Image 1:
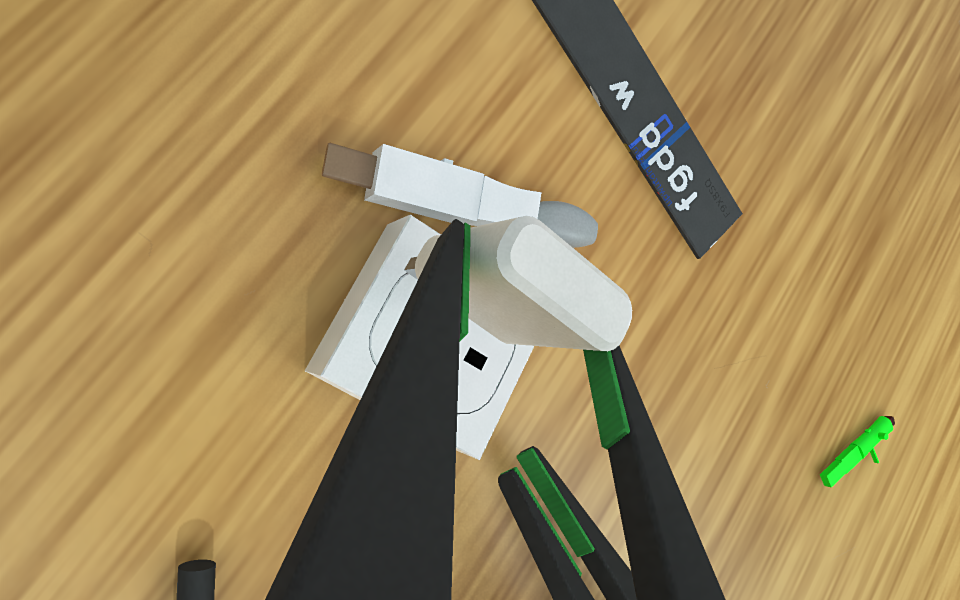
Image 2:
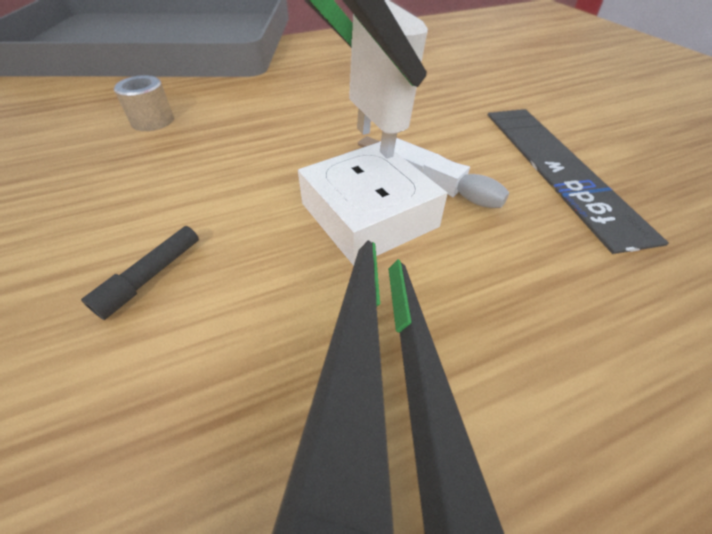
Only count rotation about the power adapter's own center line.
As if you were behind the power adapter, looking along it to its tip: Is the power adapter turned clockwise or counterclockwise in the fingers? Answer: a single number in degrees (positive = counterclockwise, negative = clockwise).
-2

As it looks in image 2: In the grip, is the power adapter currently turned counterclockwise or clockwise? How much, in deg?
Clockwise, 2°

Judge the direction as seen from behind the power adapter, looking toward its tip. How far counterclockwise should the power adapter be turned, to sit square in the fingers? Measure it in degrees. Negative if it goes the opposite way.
+2
